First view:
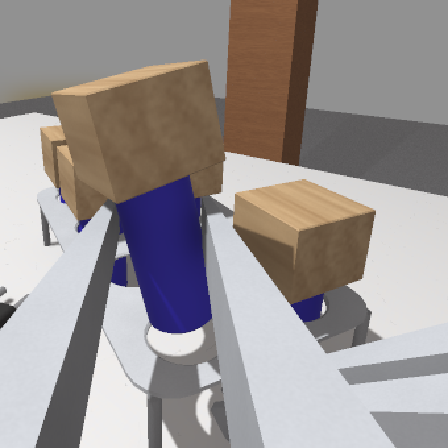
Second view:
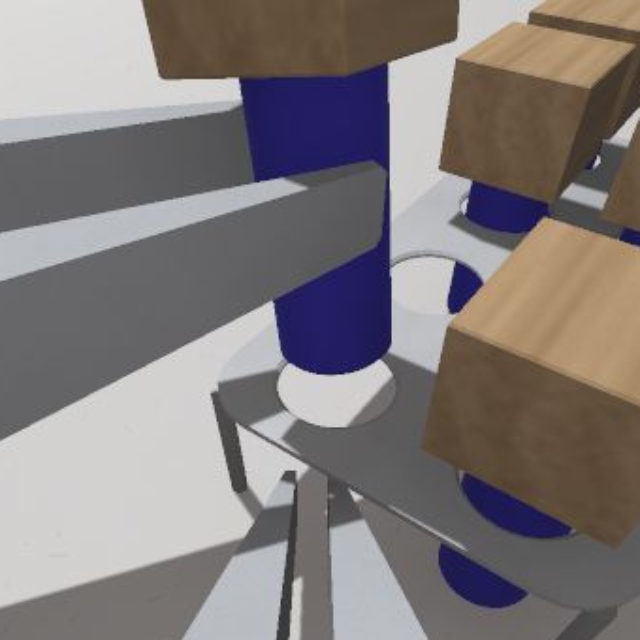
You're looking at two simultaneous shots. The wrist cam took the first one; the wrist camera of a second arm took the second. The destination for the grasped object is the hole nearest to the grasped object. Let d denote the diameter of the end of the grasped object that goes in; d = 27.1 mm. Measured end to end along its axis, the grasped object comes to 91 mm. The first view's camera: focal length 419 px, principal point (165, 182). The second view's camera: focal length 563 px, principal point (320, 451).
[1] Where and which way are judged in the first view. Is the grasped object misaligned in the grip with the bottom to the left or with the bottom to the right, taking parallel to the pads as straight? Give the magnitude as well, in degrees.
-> 13° right
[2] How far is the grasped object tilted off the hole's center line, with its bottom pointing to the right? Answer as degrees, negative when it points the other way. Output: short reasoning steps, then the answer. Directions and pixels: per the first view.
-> Bottom at (183, 313)
50 mm back along its center line: (153, 194)
If it were straight, that would be at (186, 192)
The difference has a component of 32.5 px to the left
At about 2.91 px/mm, that's 32.5 / 2.91 = 11.2 mm
Its top leans asin(11.2 / 50) = 13° that way, so its bottom points to the right
Answer: 13
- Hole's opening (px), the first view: (186, 333)
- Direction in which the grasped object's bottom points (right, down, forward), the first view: [0.22, 0.92, 0.33]
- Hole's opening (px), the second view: (336, 380)
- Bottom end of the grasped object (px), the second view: (336, 349)
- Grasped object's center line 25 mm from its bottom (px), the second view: (328, 248)
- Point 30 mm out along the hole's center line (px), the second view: (339, 280)
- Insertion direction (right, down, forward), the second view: [0.01, 0.62, 0.79]
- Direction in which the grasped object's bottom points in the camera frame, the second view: [0.09, 0.76, 0.64]
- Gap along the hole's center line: 9.3 mm
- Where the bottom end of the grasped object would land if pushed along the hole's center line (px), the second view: (335, 377)
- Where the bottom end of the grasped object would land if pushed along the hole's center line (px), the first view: (183, 332)
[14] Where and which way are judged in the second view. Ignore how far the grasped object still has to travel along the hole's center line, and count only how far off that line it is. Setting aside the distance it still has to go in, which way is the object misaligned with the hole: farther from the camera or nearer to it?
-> Farther
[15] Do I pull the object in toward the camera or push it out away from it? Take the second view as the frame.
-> Pull it in toward the camera, 1.1 mm.
